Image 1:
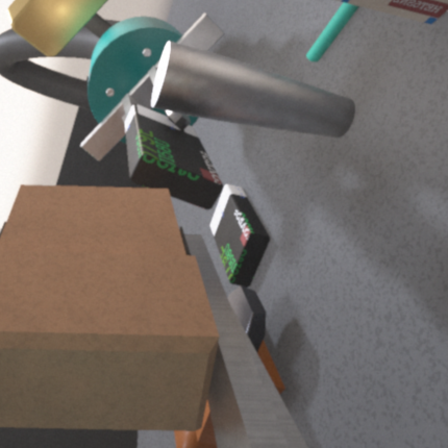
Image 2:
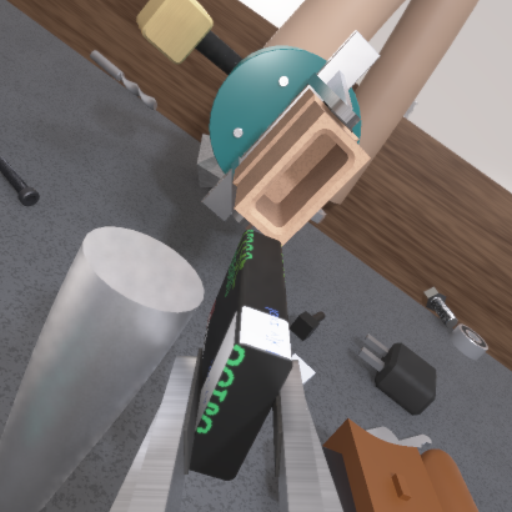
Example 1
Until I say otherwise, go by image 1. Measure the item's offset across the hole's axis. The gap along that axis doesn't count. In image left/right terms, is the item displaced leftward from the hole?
No
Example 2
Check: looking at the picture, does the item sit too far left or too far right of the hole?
Too far right
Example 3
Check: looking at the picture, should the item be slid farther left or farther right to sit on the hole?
Farther left
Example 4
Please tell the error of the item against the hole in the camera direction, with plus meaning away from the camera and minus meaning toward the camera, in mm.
+7.4 mm
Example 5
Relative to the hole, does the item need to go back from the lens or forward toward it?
Forward toward the lens, 7.4 mm.
